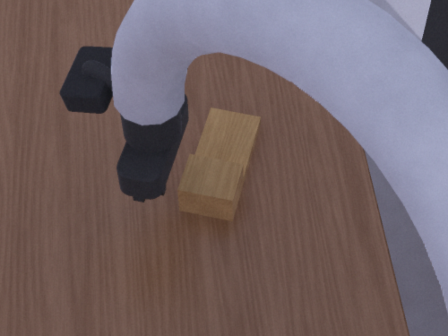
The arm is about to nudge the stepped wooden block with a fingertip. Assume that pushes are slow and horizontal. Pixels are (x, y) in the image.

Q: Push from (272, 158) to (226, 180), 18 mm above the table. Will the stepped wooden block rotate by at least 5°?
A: Yes
